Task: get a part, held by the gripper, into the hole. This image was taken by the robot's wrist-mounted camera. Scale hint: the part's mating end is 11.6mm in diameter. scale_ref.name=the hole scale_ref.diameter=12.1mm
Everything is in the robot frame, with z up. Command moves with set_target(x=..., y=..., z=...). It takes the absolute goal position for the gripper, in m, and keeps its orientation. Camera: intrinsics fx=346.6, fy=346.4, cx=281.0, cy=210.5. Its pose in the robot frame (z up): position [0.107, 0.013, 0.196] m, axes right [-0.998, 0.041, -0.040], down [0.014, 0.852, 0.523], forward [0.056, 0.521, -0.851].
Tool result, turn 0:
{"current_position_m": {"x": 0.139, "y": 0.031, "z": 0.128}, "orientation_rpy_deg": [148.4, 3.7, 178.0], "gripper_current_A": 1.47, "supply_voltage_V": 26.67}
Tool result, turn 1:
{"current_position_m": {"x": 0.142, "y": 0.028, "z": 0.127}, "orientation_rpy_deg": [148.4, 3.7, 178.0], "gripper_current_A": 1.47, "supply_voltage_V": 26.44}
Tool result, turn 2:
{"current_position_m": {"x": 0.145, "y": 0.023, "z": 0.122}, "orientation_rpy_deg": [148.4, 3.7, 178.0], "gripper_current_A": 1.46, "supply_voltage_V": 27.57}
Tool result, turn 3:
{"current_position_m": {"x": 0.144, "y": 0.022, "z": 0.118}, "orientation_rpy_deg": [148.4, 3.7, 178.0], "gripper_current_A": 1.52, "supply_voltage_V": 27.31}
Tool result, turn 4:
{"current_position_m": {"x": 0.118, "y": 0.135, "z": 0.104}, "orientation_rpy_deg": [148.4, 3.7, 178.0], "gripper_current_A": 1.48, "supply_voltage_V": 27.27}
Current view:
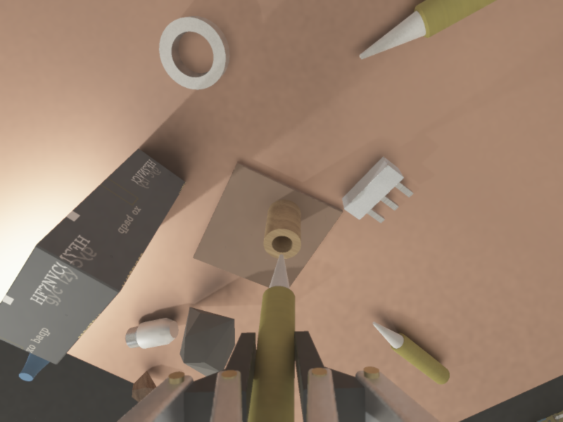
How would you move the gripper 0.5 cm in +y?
set_target(x=0.118, y=0.140, z=0.104)
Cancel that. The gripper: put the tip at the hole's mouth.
set_target(x=0.118, y=0.135, z=0.093)
